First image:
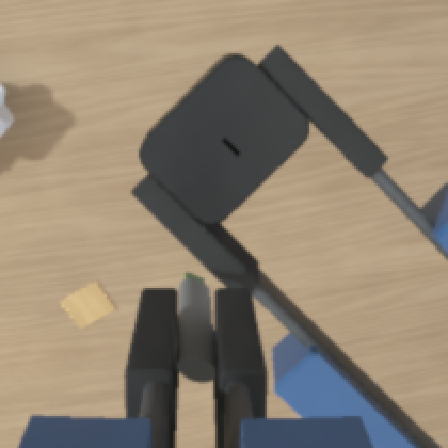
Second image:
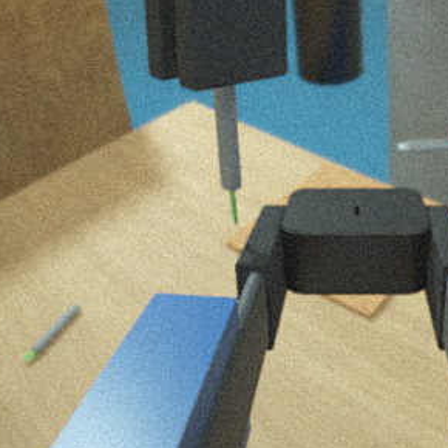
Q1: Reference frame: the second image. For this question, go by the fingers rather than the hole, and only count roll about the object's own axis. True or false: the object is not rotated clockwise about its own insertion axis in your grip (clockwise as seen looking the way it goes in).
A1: False
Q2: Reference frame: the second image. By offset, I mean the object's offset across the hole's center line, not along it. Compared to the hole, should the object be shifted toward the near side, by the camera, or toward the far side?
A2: Toward the far side, 11.0 mm.
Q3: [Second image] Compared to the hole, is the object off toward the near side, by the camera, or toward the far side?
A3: Toward the near side, 11.0 mm.
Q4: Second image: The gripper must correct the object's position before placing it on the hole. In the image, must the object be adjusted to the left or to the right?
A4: To the right
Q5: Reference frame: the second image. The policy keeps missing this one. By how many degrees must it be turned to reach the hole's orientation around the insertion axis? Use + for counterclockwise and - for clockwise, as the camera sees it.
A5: -21°
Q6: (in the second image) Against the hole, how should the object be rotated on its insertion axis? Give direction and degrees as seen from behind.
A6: Clockwise 21°
